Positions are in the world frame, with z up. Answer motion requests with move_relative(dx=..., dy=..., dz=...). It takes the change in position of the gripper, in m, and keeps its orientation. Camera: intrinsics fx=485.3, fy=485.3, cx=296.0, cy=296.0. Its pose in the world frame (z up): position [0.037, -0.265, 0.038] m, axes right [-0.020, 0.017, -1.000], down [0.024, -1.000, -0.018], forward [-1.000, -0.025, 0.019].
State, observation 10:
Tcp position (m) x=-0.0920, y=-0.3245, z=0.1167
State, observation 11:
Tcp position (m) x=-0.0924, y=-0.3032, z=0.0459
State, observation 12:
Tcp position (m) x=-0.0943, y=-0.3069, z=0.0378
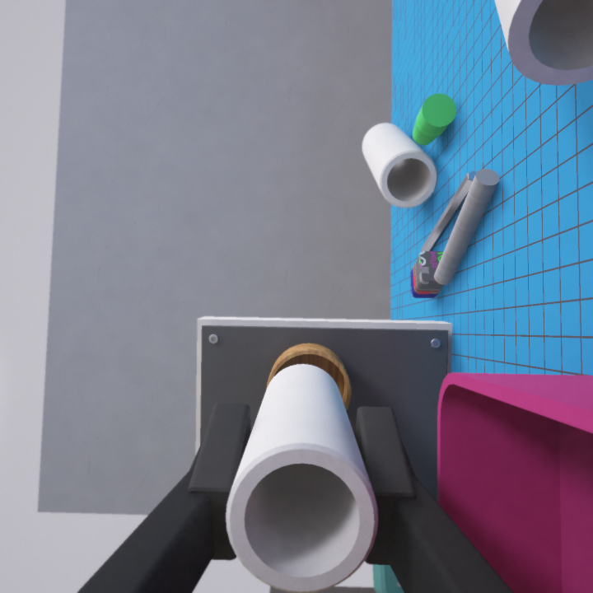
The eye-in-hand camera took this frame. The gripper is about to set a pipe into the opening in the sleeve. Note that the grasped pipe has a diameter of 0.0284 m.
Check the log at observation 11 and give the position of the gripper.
x=-0.0924, y=-0.3032, z=0.0459
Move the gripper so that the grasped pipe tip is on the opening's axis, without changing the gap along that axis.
move_relative(dx=0.0000, dy=0.0020, dz=-0.0023)
